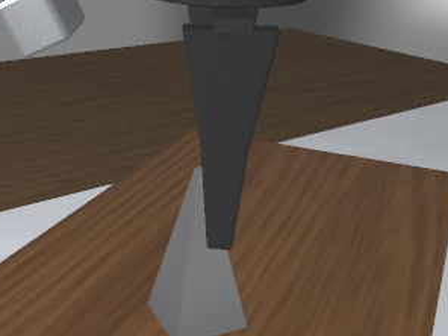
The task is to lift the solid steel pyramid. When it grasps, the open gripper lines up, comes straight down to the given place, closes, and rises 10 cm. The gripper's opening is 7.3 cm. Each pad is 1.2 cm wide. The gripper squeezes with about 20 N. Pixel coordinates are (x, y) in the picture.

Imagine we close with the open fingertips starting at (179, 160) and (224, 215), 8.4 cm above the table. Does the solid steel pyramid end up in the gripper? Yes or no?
Yes
